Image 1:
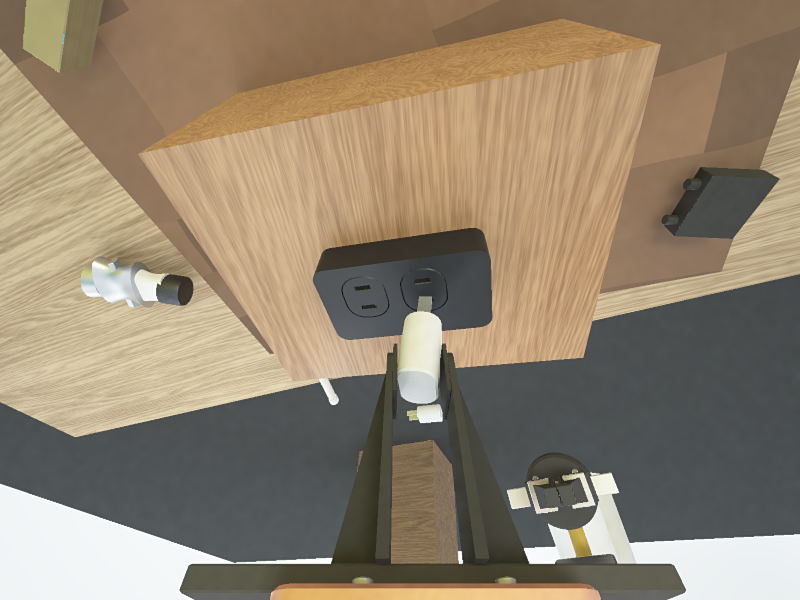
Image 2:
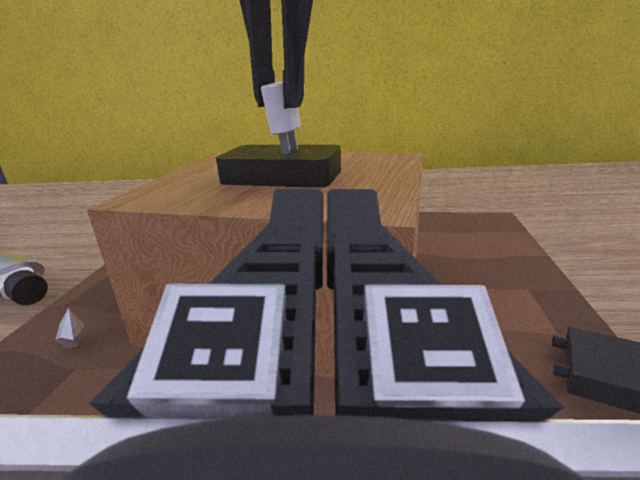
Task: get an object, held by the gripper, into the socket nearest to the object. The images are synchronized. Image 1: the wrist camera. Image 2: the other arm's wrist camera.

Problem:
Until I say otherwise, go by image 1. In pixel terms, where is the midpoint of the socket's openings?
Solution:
(424, 291)
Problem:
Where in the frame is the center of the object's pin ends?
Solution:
(426, 305)
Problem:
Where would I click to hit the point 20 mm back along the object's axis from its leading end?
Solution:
(423, 337)
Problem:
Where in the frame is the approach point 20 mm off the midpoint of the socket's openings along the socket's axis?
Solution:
(424, 321)
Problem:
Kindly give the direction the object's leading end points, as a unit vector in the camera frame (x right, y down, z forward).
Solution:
[0.13, -0.71, 0.69]
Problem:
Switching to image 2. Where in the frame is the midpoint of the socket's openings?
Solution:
(294, 150)
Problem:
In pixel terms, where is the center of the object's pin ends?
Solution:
(290, 151)
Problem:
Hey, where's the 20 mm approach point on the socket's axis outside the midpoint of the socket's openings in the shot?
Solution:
(292, 121)
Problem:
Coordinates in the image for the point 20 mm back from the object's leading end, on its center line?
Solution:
(284, 123)
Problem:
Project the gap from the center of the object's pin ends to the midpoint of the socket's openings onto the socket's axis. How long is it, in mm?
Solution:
0.8 mm
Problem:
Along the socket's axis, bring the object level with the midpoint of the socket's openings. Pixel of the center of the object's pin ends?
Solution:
(290, 152)
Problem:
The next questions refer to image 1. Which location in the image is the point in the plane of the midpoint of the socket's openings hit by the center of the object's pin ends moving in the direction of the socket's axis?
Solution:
(426, 304)
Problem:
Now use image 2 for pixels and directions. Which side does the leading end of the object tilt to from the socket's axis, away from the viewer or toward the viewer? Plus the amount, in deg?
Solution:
0.5° away
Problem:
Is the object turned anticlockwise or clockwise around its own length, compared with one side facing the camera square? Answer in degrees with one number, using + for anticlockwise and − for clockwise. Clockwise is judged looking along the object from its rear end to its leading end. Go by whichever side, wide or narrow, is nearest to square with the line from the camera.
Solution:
-26.2
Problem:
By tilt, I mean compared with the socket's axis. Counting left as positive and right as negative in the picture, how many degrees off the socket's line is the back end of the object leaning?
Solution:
6.3°
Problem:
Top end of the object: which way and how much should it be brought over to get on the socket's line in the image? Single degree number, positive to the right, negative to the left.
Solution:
6.3°
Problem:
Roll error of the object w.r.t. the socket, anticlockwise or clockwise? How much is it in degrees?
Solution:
4.8° clockwise
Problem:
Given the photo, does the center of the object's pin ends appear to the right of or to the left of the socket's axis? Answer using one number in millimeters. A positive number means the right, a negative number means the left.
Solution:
-3.3
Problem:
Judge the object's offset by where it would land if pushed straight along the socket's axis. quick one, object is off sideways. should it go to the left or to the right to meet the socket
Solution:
to the right
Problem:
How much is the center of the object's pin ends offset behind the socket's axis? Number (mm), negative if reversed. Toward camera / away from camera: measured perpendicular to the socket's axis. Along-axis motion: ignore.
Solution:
-8.5
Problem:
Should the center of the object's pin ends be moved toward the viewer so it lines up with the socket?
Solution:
No
